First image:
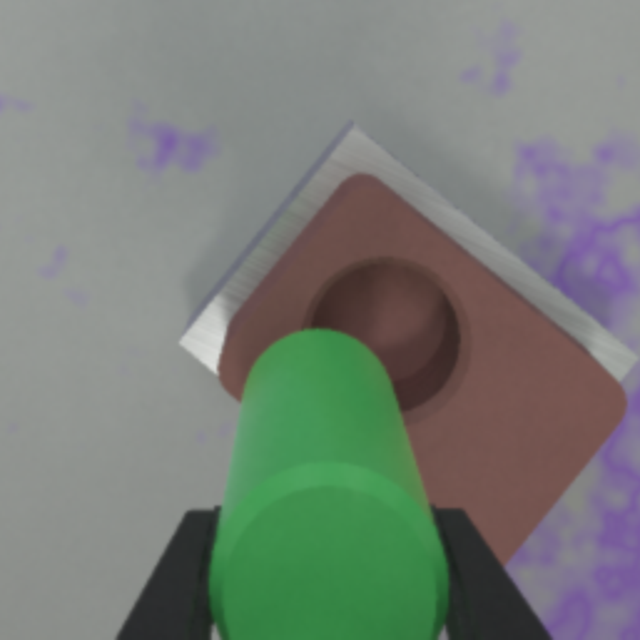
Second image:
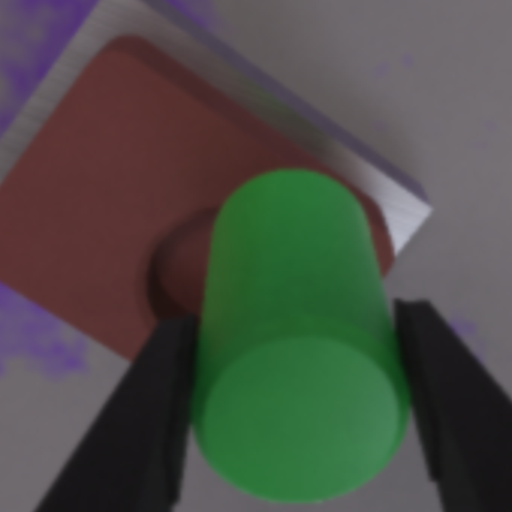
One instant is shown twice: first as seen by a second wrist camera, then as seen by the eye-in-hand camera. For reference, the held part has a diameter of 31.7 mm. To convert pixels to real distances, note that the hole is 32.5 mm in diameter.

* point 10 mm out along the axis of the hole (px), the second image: (220, 312)
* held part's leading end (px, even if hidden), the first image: (318, 403)
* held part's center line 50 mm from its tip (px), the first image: (327, 556)
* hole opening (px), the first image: (386, 342)
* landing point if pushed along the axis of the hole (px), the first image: (317, 397)
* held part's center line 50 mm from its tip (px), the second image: (299, 387)
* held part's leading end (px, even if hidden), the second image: (291, 238)
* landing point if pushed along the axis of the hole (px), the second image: (290, 232)
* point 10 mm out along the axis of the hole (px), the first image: (392, 362)
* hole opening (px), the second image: (223, 289)
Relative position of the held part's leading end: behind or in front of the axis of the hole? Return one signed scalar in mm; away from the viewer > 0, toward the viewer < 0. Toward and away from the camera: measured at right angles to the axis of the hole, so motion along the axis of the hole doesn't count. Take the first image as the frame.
9.2
